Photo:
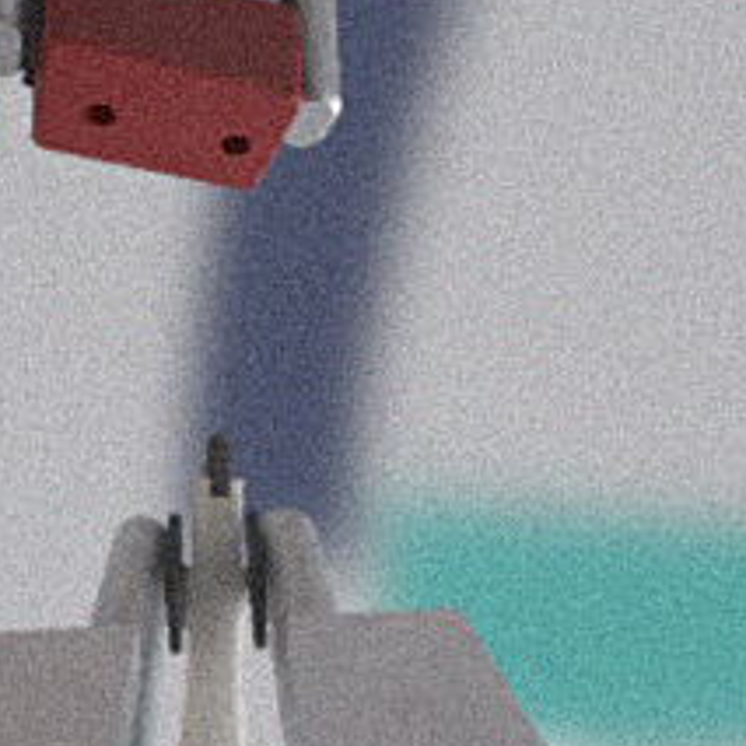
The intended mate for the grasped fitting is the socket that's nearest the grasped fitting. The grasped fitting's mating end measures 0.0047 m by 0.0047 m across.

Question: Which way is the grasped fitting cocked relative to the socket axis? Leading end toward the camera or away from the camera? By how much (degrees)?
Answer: Toward, 5 deg
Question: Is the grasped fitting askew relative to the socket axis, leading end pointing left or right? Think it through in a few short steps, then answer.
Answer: Leading end at (219, 435)
30 mm back along its center line: (215, 624)
If it were straight, that would be at (221, 622)
The difference has a component of 6.8 px left
At about 6.51 px/mm, that's 6.8 / 6.51 = 1.0 mm
Its rear end leans asin(1.0 / 30) = 2° that way, so its leading end points right
Answer: Right
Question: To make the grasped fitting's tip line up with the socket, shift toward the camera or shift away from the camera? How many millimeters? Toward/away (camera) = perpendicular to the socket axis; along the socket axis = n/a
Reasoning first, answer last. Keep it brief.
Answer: Leading end at (219, 435), socket at (235, 145)
Gap along the axis ≈ 53.2 mm
Pushed straight in, it lands at (215, 140)
Its miss has a component of 5.6 px toward the camera
Scale that way ≈ 3.83 px/mm
Offset = 5.6 / 3.83 = 1.5 mm
Answer: Away, 1.5 mm
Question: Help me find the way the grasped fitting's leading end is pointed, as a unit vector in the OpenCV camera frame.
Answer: [0.01, -0.99, 0.11]
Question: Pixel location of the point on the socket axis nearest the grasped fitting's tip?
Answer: (241, 438)
